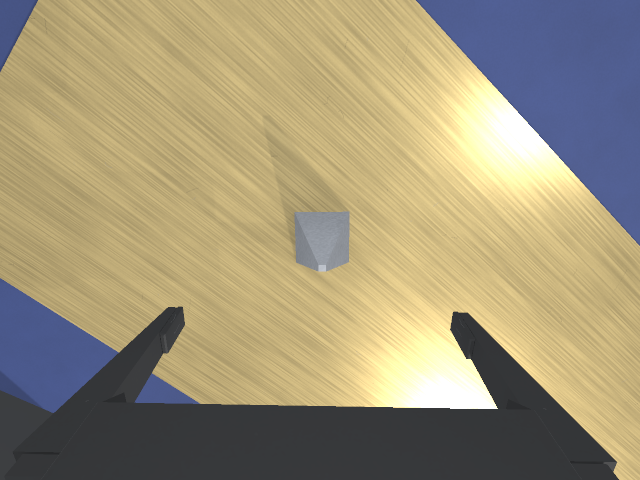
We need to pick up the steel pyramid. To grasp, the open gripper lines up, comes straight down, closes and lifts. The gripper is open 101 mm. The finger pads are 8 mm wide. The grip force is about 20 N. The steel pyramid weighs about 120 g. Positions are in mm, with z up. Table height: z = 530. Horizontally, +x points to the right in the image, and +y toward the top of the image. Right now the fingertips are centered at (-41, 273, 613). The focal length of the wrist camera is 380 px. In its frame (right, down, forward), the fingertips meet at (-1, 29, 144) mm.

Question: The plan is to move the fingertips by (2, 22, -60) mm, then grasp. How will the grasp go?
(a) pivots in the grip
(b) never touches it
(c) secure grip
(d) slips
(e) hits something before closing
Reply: b
